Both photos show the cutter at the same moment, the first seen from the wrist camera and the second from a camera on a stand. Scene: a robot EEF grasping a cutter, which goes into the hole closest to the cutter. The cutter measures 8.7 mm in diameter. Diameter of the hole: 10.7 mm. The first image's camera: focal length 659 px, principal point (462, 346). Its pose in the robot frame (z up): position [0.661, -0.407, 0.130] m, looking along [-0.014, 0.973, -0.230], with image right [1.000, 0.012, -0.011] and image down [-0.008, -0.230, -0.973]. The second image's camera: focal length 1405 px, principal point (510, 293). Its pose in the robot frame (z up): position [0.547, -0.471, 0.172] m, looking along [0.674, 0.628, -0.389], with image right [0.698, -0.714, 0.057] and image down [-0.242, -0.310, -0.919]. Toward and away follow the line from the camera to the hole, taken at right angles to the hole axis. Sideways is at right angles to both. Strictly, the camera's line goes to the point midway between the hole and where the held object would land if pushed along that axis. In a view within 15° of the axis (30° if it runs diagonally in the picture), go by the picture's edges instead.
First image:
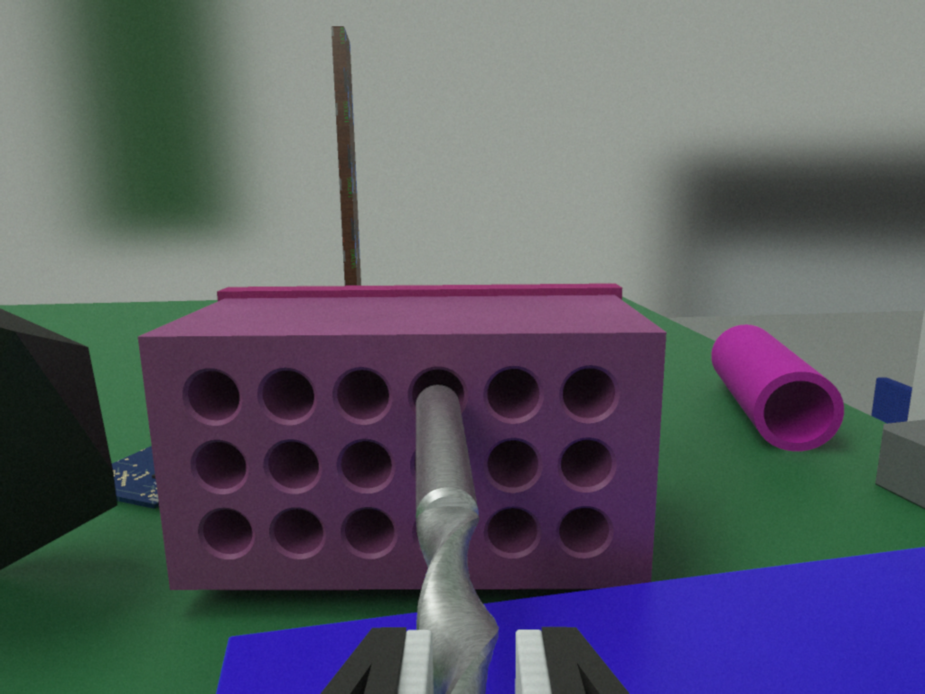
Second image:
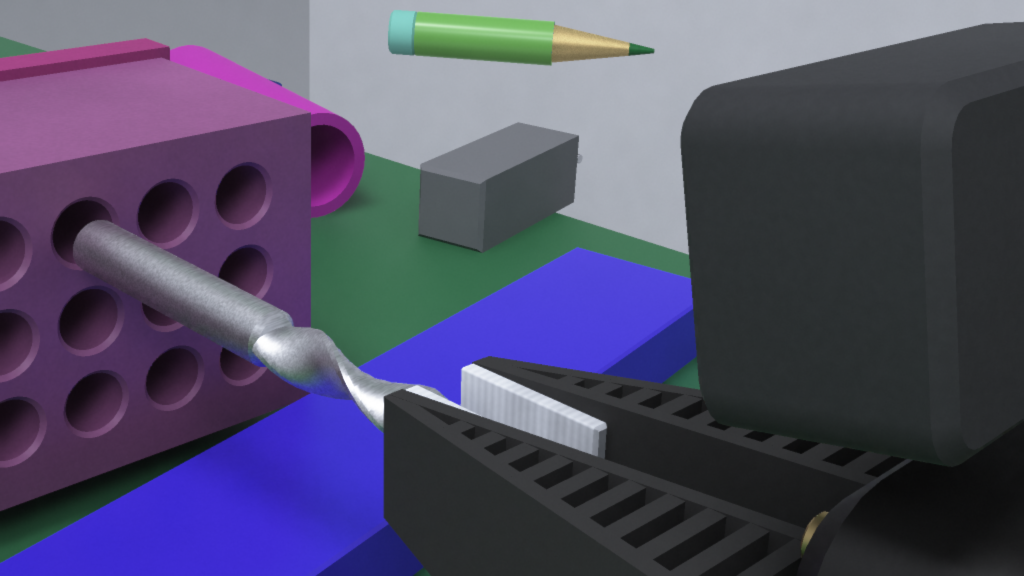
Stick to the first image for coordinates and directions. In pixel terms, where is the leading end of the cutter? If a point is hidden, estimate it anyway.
(437, 404)
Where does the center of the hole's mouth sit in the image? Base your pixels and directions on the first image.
(437, 395)
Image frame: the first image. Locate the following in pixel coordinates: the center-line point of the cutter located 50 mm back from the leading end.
(450, 546)
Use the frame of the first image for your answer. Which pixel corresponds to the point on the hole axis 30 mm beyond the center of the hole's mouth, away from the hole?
(428, 452)
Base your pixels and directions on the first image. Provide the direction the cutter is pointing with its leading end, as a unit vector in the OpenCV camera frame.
[-0.07, -0.28, 0.96]
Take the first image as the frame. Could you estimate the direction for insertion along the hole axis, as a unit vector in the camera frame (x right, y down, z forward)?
[0.01, -0.23, 0.97]
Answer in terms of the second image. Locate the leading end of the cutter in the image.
(93, 243)
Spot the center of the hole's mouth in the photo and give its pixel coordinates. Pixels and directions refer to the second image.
(85, 233)
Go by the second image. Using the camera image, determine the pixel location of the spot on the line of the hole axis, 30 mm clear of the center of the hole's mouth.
(192, 291)
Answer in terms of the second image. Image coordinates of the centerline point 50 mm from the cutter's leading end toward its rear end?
(307, 357)
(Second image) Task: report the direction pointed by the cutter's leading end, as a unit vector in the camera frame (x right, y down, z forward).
[-0.76, -0.34, 0.55]
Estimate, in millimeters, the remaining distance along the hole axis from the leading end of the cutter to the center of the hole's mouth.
2.1 mm
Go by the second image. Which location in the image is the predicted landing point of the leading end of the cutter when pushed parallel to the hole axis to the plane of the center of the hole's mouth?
(86, 240)
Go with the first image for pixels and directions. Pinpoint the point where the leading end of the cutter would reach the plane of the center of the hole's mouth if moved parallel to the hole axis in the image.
(438, 400)
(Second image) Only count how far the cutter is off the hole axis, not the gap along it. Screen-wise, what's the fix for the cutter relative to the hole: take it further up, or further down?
Take it further up on the screen.
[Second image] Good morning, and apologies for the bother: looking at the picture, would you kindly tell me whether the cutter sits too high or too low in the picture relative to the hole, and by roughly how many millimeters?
Too low, by 0.9 mm
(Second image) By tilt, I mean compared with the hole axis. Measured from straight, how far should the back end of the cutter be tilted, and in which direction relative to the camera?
5.5°, toward the camera
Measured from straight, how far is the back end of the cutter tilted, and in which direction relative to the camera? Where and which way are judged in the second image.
5.5°, away from the camera
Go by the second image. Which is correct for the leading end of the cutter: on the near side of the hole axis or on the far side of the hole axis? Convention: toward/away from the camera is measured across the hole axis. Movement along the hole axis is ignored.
Far side
